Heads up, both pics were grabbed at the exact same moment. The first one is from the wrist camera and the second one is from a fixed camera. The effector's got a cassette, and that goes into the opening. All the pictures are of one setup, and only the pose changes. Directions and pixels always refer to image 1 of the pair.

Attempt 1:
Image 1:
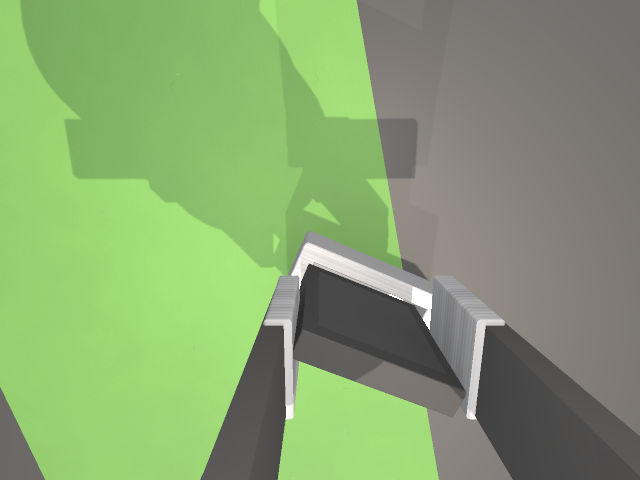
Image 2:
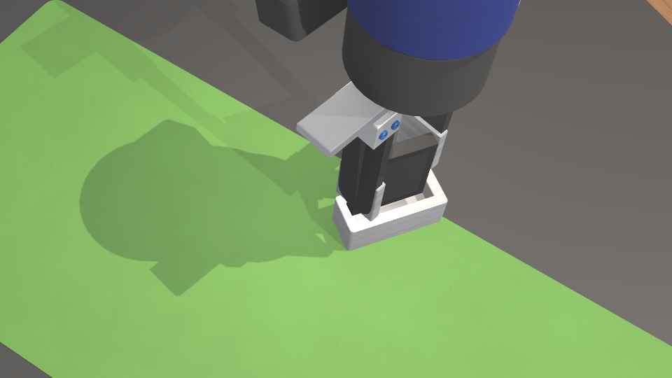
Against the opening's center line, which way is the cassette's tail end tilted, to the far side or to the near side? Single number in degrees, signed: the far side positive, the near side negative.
1
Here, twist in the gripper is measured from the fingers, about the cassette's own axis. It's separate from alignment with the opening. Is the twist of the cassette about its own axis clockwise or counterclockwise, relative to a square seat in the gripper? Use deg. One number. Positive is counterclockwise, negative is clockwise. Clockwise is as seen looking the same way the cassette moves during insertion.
-23
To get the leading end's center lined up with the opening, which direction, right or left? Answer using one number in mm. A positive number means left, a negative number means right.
-2
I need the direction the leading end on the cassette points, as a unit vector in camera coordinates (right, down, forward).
[0.00, -0.24, 0.97]

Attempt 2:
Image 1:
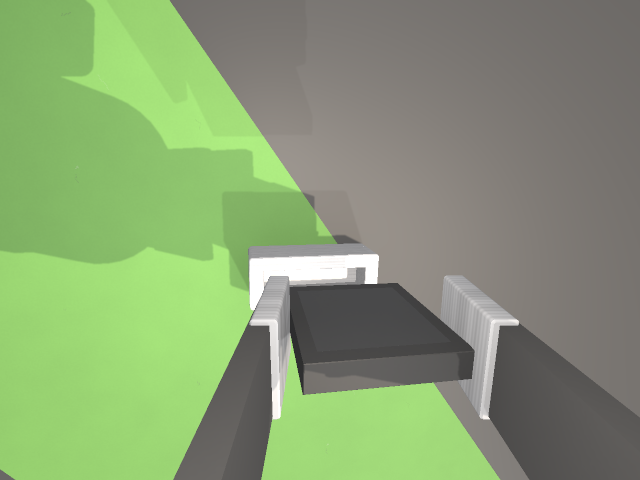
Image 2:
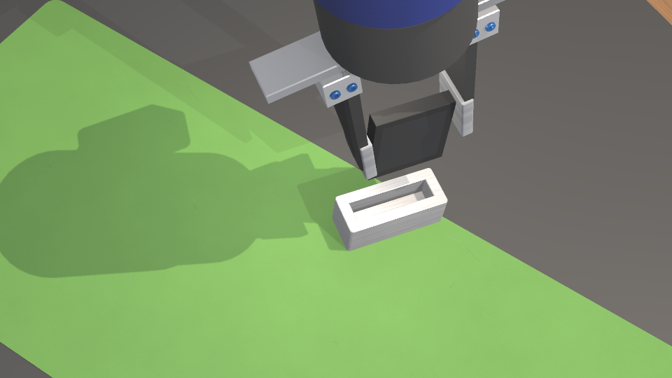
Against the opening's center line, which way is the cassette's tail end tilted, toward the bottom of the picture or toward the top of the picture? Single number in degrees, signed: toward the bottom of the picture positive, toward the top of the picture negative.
0
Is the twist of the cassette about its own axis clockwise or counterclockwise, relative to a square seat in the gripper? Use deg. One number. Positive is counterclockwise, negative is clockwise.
-2
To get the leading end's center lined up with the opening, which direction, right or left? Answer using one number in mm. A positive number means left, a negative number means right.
4
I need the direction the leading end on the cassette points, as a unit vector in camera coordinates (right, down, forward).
[-0.18, -0.22, 0.96]
